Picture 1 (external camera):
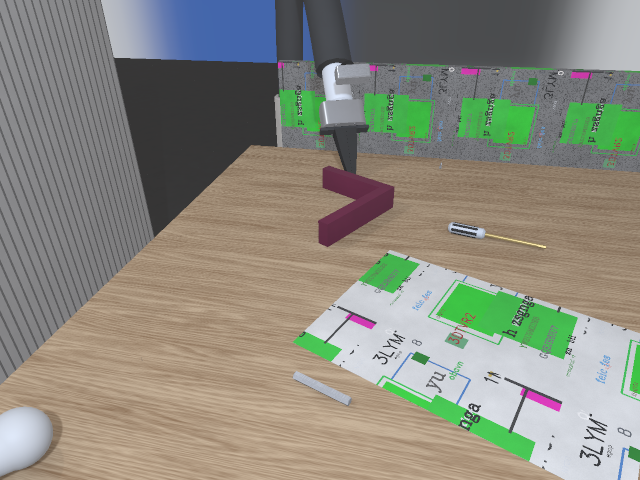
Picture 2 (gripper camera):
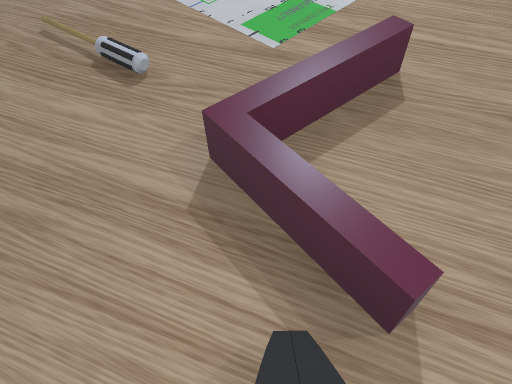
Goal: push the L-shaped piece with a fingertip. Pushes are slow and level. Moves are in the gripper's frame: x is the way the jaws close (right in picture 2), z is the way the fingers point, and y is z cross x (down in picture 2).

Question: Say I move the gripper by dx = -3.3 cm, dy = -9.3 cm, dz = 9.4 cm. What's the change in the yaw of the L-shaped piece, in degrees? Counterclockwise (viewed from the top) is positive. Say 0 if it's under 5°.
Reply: -10
